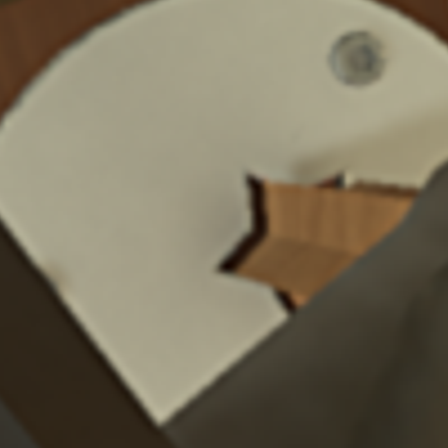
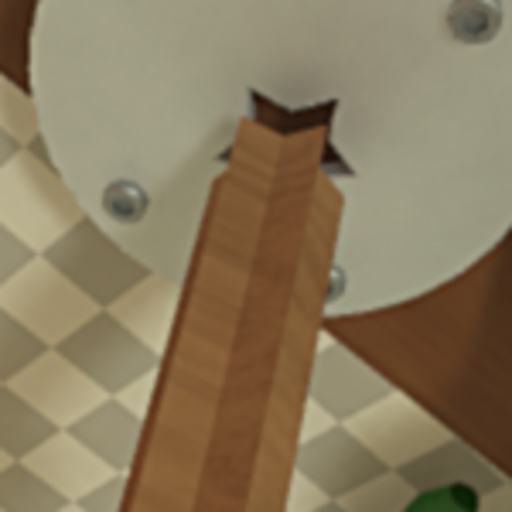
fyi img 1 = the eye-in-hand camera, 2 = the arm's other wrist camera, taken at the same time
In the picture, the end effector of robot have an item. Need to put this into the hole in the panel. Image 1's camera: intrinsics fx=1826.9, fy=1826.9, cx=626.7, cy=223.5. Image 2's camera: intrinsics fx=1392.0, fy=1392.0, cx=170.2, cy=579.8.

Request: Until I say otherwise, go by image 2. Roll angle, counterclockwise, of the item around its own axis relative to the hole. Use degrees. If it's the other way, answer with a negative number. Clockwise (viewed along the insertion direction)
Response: 0
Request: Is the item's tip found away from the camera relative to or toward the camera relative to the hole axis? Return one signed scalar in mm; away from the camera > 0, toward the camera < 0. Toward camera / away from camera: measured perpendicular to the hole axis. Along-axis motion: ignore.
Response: 0
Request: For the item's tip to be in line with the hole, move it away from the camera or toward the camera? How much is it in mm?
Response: 0 mm
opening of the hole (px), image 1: [296, 242]
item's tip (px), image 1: [310, 247]
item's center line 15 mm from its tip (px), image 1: [351, 256]
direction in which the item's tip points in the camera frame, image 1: [-0.46, -0.06, 0.89]
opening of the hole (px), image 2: [287, 148]
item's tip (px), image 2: [280, 168]
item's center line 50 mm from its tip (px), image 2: [219, 421]
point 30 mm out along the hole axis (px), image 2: [254, 284]
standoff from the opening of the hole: 5 mm
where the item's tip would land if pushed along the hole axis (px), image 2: [285, 148]
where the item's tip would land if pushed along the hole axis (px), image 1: [298, 244]
